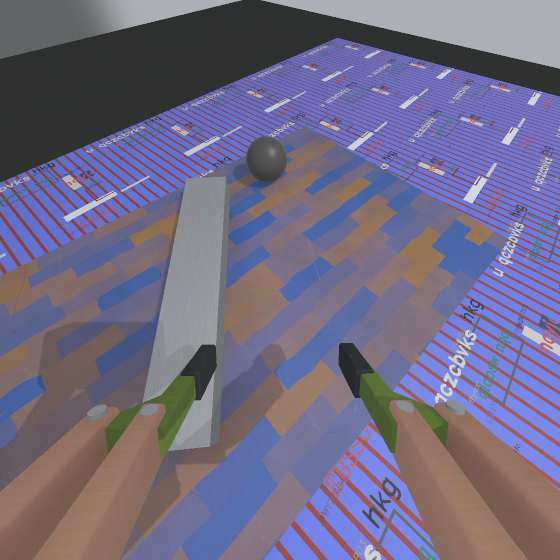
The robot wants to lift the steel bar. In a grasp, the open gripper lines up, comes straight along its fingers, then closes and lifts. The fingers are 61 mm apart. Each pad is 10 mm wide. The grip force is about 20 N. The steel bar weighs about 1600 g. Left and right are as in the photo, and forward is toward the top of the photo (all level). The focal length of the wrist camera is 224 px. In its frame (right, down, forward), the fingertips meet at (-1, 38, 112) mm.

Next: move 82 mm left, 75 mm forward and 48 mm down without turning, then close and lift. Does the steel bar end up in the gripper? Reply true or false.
false
